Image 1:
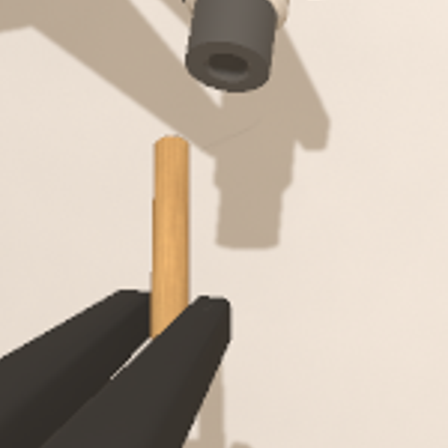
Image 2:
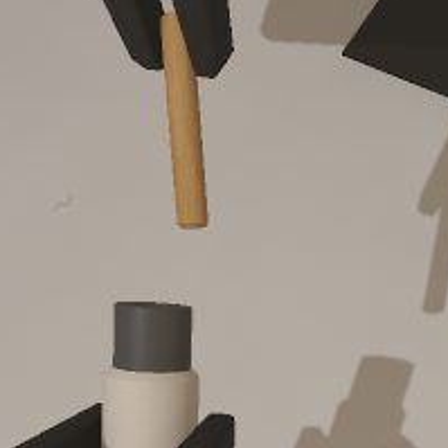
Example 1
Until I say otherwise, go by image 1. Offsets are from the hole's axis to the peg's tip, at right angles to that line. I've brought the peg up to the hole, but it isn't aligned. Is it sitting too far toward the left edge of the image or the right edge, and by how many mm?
The left edge, 6.0 mm
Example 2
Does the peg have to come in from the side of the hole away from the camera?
Yes
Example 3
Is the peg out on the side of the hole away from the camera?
Yes
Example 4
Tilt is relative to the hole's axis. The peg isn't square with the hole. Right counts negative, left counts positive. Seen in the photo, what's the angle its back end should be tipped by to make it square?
7.0°
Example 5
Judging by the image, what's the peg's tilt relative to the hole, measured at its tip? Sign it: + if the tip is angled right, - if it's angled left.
-7.0°
